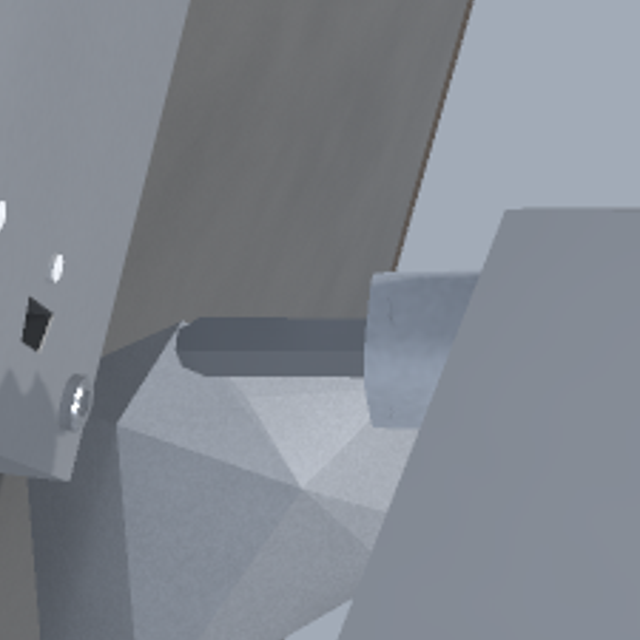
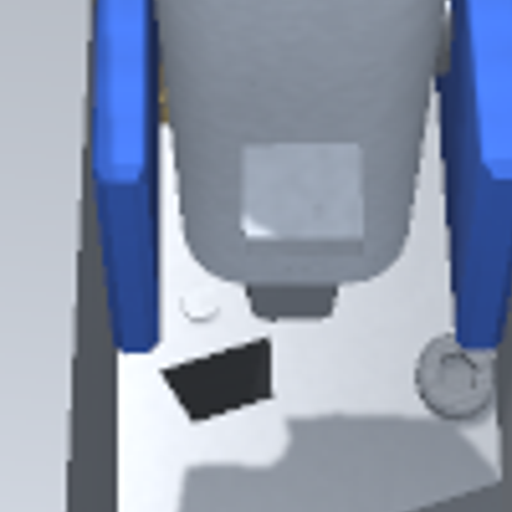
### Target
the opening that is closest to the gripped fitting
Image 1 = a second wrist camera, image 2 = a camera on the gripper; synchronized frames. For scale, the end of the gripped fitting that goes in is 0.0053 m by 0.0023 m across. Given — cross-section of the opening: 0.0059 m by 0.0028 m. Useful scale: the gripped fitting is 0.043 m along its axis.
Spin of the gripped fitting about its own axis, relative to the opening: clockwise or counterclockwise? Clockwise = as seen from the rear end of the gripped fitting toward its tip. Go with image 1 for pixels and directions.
Clockwise

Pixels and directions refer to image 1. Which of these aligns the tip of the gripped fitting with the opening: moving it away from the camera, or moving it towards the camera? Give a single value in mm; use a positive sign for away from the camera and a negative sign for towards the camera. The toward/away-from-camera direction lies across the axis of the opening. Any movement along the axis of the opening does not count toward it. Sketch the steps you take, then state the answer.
Image 1: tip at (180, 349), opening at (36, 326)
Image 2: tip at (291, 306), opening at (223, 381)
Let g be the gap along the axis, d the offset away from image 1's camera, and s the offset downward in image 1
s ≈ 0.3 mm
In image 1 it looks 10.2 mm out along the axis: 0.95 g + 0.32 d = 10.2
In image 2 it looks 2.5 mm across the axis (right is positive): 0.75 d + 0.66 s = 2.5
Solving: g = 9.7 mm, d = 3.1 mm
Answer: -3.1

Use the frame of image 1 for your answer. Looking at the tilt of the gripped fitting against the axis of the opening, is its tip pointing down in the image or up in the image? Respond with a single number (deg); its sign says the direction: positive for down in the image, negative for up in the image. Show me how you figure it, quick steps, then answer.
Tip at (180, 349)
10 mm back along its center line: (316, 350)
If it were straight, that would be at (315, 366)
The difference has a component of 16.4 px up in the image
At about 14.01 px/mm, that's 16.4 / 14.01 = 1.2 mm
Its rear end leans asin(1.2 / 10) = 7° that way, so its tip points down in the image
Answer: 7

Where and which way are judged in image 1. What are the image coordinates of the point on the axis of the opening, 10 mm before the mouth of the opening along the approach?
(174, 344)

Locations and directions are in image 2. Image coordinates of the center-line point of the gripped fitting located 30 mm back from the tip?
(297, 21)

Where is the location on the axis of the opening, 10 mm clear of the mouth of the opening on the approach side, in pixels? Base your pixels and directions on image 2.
(236, 326)

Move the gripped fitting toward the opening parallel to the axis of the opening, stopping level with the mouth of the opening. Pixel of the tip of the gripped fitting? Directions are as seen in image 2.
(275, 362)

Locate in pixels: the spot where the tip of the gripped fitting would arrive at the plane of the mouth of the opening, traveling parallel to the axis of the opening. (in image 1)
(49, 332)
